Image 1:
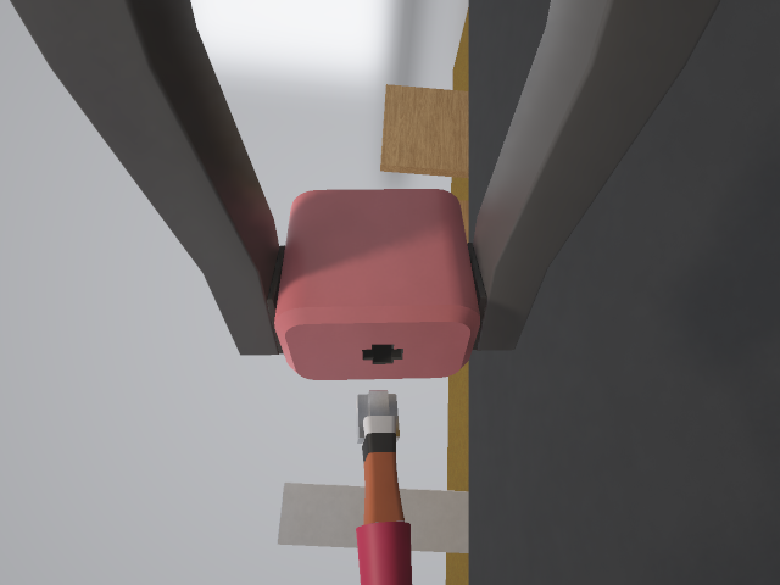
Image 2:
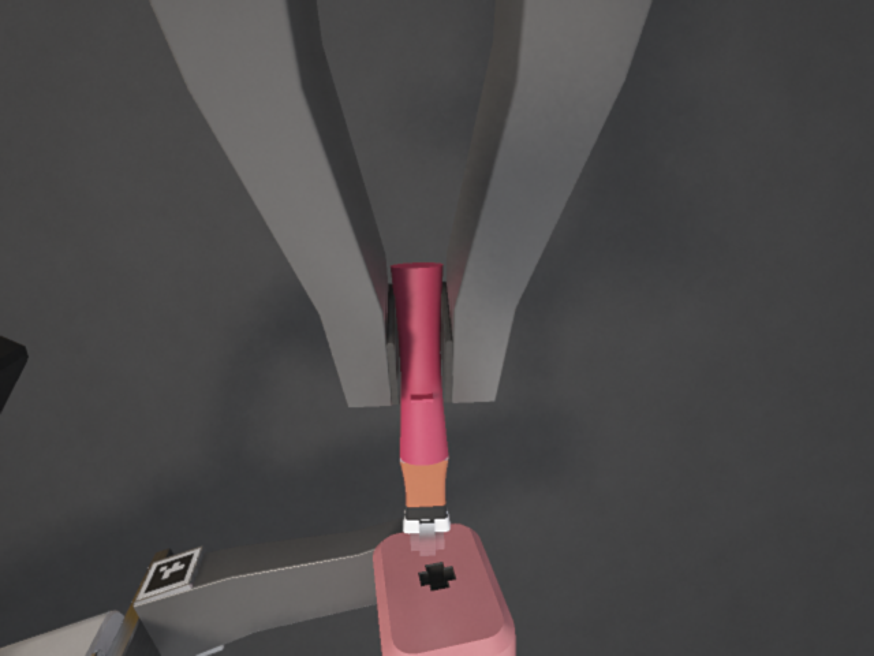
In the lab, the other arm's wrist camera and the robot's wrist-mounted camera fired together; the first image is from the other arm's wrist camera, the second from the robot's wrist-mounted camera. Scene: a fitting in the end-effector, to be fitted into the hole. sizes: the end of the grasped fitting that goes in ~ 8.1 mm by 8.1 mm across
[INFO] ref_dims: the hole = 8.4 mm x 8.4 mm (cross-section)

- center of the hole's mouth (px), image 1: [382, 354]
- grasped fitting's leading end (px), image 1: [375, 397]
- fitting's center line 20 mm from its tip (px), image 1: [381, 500]
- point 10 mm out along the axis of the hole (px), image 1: [383, 395]
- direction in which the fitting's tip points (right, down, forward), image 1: [-0.07, -0.82, 0.56]
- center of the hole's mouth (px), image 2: [437, 575]
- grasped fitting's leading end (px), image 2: [427, 545]
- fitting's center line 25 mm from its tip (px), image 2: [424, 452]
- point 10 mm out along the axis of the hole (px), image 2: [434, 543]
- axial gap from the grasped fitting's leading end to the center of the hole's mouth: 11.1 mm
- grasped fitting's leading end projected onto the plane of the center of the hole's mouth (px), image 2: [430, 582]
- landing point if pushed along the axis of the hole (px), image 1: [375, 350]

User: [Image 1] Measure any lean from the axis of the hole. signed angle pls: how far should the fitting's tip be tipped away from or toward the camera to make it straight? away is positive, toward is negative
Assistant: +3°

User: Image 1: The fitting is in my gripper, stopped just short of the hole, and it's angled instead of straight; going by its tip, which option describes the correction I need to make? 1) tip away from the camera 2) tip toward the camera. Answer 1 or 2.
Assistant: 1

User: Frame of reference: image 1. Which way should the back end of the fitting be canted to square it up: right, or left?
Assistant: It should be canted left.

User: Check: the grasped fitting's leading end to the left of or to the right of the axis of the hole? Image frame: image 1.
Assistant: left

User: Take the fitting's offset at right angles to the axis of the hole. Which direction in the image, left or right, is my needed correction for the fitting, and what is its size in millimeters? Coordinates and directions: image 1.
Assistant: Right, 1.7 mm

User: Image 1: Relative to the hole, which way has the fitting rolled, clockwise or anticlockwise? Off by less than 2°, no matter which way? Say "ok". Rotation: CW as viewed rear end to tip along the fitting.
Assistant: clockwise

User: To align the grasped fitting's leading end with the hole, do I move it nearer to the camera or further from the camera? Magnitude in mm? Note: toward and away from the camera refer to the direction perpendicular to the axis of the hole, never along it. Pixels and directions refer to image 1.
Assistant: 2.0 mm further

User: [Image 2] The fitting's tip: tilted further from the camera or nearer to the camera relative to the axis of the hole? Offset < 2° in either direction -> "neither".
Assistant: nearer

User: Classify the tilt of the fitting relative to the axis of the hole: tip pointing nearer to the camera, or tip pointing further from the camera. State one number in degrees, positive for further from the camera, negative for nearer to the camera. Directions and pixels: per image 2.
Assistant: -3

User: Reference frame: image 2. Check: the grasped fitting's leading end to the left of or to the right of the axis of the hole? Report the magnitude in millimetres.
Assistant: 1.7 mm left
